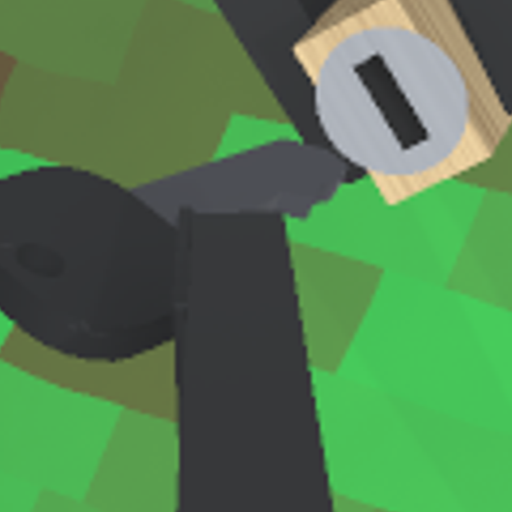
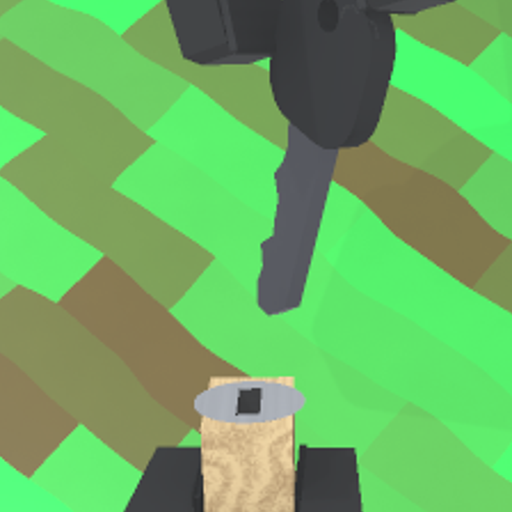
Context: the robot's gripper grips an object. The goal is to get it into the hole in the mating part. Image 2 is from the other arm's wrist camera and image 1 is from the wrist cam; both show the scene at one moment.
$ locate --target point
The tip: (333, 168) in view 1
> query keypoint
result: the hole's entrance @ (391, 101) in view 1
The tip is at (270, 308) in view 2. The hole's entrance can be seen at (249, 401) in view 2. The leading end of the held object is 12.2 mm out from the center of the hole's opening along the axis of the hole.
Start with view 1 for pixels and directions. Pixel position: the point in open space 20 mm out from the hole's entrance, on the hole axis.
(333, 179)
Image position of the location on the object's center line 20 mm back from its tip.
(194, 218)
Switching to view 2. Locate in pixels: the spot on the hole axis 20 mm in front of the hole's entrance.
(244, 251)
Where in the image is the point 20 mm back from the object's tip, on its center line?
(302, 169)
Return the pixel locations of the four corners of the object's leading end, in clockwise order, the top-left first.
(257, 304), (272, 302), (283, 313), (267, 315)
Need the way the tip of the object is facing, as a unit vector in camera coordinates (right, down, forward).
[-0.23, 0.74, 0.63]
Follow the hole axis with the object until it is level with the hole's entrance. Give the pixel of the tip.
(272, 399)
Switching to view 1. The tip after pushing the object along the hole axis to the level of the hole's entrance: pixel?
(368, 121)
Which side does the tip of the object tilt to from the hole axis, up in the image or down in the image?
down
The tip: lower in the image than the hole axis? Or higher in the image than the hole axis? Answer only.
lower
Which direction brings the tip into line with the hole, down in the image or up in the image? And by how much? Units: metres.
up, 0.0022 m
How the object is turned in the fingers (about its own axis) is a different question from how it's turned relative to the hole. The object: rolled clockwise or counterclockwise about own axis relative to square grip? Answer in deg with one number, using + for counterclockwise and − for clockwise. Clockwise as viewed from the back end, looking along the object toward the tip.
-27
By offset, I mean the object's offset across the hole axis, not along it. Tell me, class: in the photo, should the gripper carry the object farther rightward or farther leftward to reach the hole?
It should carry it farther rightward.
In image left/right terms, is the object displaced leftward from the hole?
Yes
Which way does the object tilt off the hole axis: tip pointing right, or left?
right
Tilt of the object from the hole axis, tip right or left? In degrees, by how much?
right, 19°
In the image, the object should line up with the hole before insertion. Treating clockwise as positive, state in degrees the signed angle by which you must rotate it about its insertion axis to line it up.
+34°
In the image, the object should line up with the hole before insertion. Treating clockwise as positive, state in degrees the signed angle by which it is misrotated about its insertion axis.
-34°
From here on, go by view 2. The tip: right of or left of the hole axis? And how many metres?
right, 0.0030 m
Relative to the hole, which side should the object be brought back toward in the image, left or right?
Left
